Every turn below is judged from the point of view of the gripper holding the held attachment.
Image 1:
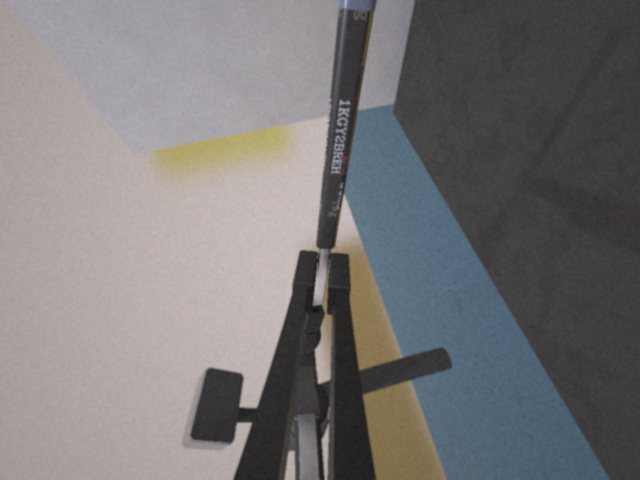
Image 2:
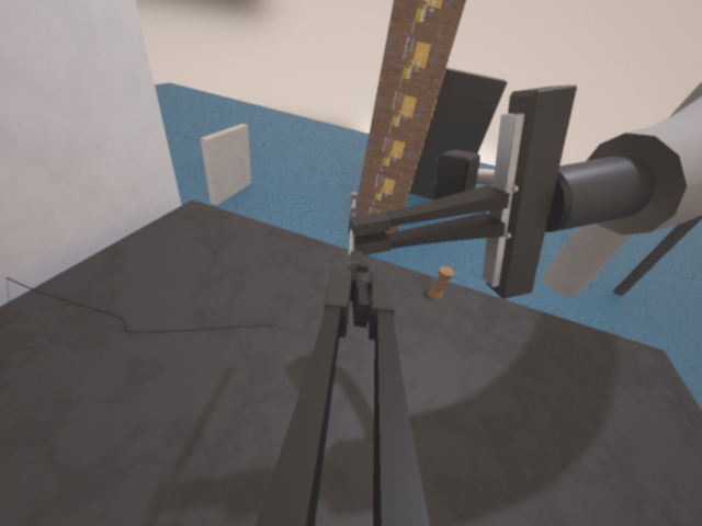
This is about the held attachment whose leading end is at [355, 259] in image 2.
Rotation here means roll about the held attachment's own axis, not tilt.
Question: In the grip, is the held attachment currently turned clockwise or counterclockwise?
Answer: Clockwise

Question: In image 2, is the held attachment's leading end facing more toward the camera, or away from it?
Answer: Away

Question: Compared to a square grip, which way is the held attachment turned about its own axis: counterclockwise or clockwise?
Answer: Clockwise
